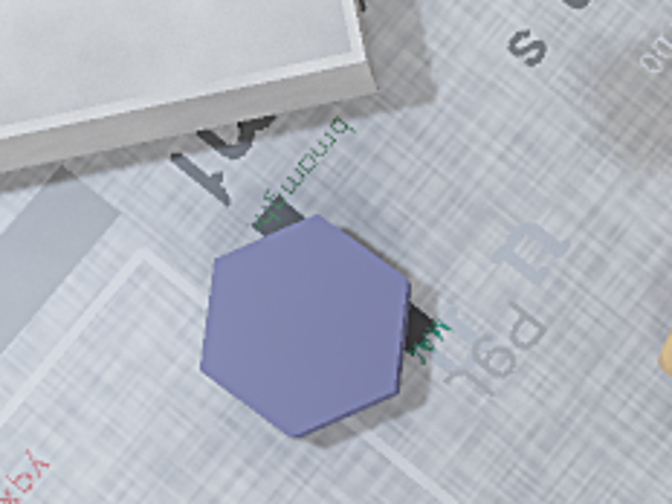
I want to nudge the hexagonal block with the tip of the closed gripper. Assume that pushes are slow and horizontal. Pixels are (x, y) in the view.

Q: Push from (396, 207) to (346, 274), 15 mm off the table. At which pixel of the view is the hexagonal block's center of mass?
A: (307, 327)

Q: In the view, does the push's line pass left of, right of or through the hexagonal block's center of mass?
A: Through it

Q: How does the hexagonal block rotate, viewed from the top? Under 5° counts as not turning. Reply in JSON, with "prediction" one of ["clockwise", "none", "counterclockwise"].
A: {"prediction": "none"}
